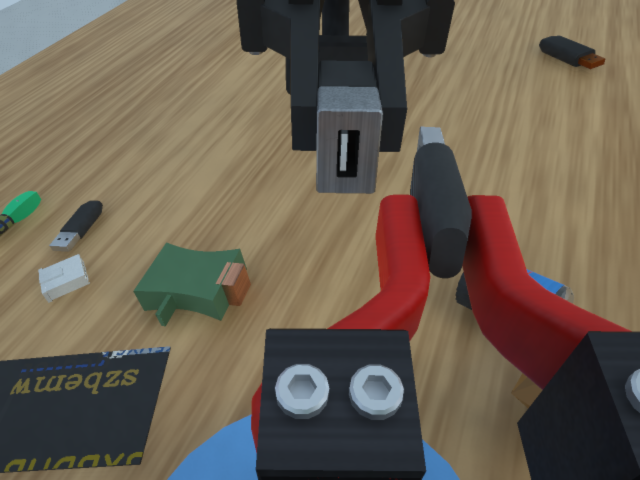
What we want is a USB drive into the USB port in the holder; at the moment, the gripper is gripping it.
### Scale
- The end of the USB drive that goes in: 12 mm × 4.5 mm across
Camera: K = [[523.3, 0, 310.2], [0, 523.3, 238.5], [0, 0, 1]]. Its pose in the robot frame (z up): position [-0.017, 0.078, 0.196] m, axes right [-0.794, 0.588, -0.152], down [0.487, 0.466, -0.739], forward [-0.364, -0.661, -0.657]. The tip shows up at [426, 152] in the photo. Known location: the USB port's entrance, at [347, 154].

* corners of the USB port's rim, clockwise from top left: [338, 129], [360, 130], [356, 177], [336, 177]
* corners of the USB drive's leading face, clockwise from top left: [419, 126], [440, 127], [433, 177], [413, 176]
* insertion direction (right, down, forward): [0.02, -0.62, 0.79]
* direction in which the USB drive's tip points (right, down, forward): [0.11, -0.52, 0.84]
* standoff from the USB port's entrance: 3.3 mm
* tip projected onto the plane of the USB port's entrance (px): [424, 145]
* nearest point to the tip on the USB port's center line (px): [348, 161]

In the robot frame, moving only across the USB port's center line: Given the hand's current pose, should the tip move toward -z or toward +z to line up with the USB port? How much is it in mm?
0.1 mm +z

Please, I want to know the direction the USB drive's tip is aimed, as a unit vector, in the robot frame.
[-0.65, -0.74, -0.18]

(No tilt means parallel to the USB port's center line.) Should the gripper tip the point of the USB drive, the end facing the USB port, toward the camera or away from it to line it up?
Toward the camera

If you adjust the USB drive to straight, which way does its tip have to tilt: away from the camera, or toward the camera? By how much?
Toward the camera, 7.2 degrees

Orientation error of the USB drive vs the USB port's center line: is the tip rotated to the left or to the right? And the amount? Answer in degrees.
3.2° right

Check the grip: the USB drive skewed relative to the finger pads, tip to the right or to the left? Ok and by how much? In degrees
5.8° right

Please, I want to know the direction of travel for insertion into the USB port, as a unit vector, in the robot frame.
[-0.61, -0.79, -0.06]
